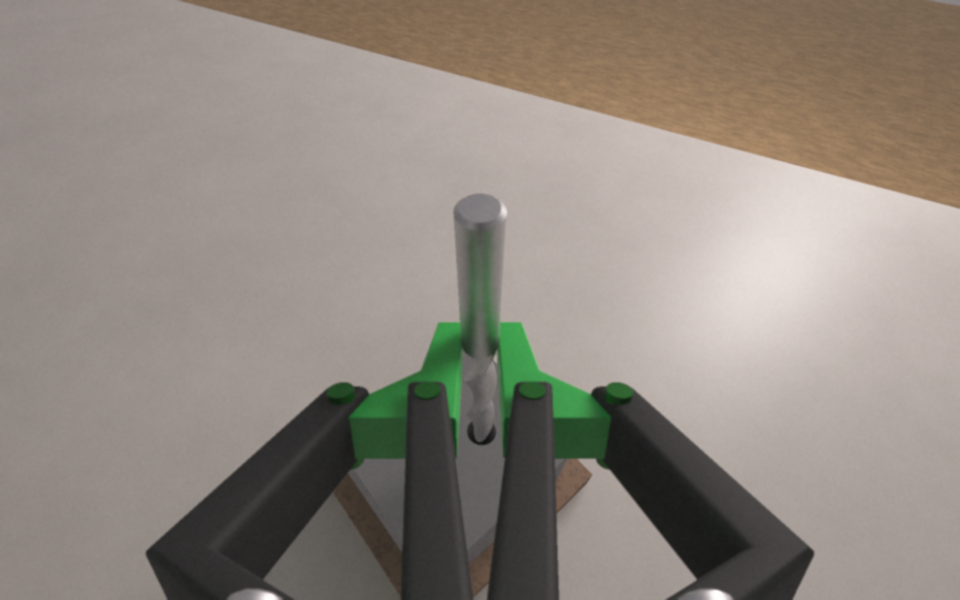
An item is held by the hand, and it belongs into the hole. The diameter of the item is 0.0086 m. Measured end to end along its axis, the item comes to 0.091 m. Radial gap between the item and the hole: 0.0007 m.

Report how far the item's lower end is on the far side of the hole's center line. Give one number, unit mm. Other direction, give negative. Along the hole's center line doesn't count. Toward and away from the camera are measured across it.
-4.3
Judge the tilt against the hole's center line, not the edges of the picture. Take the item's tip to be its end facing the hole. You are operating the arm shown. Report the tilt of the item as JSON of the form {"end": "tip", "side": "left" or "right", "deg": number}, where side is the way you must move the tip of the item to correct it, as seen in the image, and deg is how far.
{"end": "tip", "side": "left", "deg": 3}
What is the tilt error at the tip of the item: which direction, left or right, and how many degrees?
Right, 3°
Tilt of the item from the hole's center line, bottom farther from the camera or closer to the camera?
Farther
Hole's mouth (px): (481, 431)
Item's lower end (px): (479, 428)
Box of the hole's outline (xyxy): [466, 417, 496, 445]
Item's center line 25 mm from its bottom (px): (479, 393)
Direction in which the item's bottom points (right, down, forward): [0.00, 0.61, 0.80]
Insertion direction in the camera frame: [-0.06, 0.66, 0.75]
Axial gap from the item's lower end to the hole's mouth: 10.5 mm
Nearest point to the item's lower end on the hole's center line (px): (483, 416)
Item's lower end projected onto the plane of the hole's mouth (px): (478, 443)
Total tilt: 5°
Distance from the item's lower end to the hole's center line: 4.3 mm
